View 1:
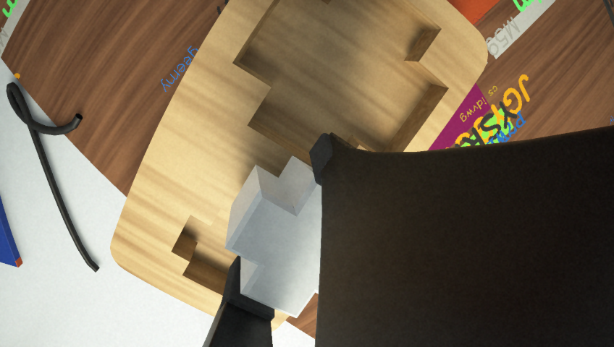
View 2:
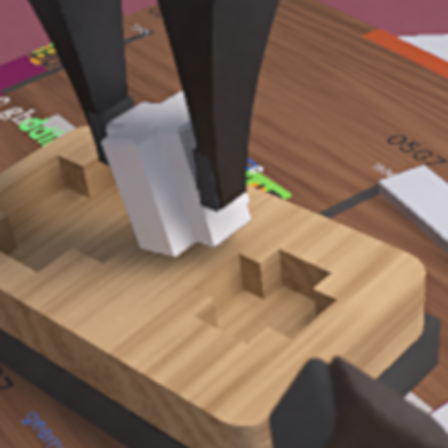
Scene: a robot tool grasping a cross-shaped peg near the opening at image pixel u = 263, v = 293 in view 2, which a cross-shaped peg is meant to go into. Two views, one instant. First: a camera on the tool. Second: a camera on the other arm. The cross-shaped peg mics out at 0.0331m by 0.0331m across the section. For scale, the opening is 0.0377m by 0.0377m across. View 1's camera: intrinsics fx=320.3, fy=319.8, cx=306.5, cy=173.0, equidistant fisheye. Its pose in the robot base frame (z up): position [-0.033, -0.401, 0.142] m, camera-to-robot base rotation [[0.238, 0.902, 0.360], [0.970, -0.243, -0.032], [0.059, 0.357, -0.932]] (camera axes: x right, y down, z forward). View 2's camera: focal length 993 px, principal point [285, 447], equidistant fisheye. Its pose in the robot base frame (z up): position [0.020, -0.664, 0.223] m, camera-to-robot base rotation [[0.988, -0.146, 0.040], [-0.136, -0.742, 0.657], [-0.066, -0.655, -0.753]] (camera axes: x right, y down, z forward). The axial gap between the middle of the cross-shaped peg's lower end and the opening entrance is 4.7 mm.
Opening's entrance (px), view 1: [222, 257]
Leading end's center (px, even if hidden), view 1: [285, 208]
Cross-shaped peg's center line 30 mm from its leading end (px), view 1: [300, 241]
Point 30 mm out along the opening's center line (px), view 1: [207, 311]
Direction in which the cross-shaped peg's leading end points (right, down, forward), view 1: [-0.18, -0.17, 0.97]
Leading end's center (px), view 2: [196, 227]
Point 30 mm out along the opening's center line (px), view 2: [254, 208]
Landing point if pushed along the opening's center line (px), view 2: [198, 239]
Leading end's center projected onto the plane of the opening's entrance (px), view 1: [285, 202]
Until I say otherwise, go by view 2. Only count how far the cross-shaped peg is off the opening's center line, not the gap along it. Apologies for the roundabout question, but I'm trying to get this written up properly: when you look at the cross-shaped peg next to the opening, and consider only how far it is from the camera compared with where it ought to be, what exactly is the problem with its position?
It's too far from the camera
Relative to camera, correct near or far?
Near
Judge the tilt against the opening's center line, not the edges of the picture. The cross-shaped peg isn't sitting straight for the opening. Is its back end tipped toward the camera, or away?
Away
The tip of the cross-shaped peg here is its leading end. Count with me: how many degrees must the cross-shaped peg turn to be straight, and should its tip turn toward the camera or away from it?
10 degrees, away from the camera.
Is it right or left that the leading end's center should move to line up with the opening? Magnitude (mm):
Right, 17 mm
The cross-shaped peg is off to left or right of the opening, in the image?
Left
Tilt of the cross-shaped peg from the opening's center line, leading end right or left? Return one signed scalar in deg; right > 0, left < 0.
9
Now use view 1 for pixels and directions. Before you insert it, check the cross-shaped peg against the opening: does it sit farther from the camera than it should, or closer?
Closer
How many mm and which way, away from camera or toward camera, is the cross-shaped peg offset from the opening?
29 mm toward the camera.
